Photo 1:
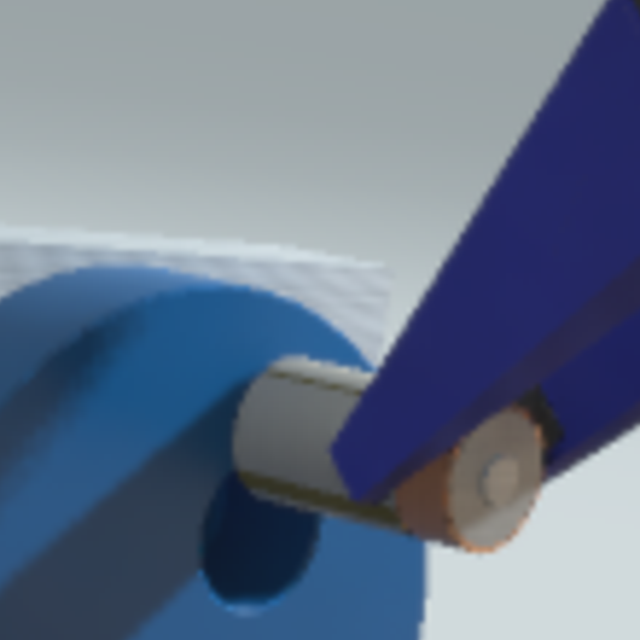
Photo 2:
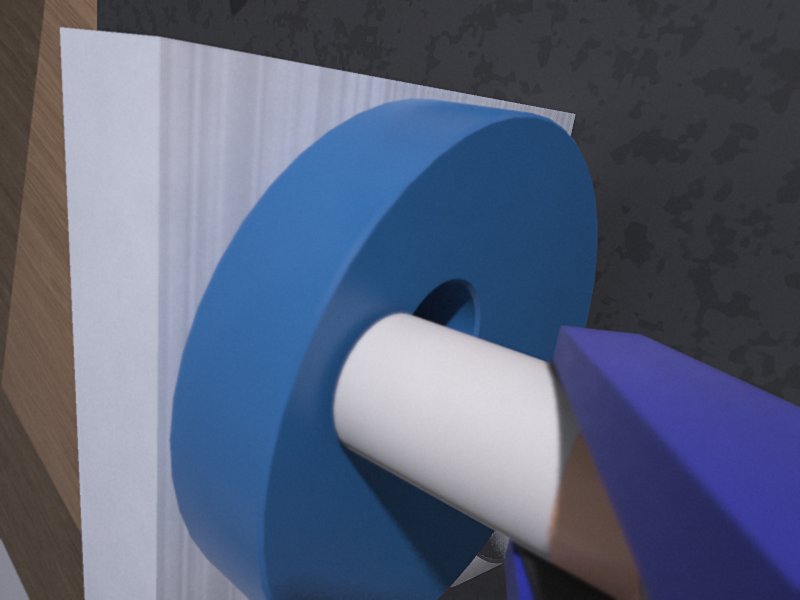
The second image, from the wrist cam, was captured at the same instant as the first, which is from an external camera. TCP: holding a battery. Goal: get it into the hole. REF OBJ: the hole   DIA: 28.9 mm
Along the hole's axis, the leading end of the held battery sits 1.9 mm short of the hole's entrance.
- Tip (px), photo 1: (282, 428)
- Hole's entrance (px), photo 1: (261, 532)
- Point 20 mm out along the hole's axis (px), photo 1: (338, 554)
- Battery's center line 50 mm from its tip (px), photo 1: (496, 479)
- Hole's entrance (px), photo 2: (439, 349)
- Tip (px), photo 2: (384, 382)
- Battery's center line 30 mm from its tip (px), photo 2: (535, 450)
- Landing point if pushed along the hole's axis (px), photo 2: (376, 378)
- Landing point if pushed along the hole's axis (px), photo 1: (275, 426)
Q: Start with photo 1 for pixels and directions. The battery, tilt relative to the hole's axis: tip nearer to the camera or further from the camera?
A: Nearer
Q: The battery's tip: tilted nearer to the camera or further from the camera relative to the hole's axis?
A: Nearer
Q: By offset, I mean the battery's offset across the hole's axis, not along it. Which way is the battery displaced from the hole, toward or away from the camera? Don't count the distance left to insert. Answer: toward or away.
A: toward
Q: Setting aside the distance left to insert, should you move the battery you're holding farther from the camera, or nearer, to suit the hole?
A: Farther
